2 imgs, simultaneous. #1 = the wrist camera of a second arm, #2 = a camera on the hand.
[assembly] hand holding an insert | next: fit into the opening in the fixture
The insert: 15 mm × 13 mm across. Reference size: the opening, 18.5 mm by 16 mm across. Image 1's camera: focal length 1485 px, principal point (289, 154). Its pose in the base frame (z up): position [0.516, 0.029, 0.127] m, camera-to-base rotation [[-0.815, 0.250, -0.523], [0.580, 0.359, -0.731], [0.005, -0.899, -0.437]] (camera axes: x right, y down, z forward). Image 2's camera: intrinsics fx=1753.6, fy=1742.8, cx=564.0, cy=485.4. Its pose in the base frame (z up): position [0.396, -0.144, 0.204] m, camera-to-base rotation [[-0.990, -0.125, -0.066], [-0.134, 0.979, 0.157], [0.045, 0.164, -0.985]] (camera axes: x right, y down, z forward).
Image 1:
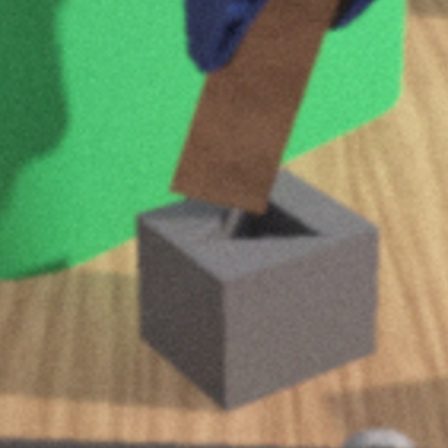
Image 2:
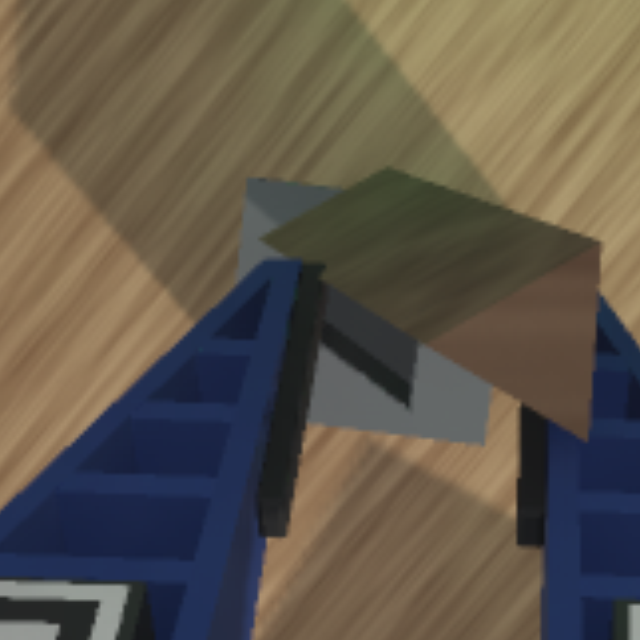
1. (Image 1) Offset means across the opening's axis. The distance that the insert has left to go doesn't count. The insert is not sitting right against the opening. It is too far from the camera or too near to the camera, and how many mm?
Too far from the camera, by 4 mm.

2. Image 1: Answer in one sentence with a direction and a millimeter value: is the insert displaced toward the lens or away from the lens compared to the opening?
It is displaced 4 mm away from the lens.

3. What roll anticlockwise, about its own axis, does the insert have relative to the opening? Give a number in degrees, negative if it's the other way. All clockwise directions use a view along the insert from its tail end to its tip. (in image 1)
5

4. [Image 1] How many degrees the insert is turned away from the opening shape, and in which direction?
5° counterclockwise

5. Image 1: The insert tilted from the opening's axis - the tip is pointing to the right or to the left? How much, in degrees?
18 deg left

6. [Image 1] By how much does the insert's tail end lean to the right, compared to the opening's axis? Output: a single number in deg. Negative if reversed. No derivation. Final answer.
18

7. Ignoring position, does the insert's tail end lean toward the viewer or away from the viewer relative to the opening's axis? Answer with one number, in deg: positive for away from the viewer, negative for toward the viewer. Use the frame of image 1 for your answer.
8

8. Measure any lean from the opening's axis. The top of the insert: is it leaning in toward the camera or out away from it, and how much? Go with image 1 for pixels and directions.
Out away from the camera, 8 degrees
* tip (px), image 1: (211, 192)
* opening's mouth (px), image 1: (256, 220)
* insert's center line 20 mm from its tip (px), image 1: (252, 70)
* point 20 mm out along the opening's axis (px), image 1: (255, 97)
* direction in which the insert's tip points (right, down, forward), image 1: [-0.31, 0.91, 0.28]
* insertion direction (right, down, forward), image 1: [0.00, 0.90, 0.44]
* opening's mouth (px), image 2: (367, 313)
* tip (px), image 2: (342, 240)
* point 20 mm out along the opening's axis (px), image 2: (353, 328)
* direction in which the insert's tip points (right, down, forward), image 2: [-0.36, -0.26, 0.89]
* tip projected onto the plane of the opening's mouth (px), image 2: (344, 239)
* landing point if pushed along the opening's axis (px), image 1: (211, 207)
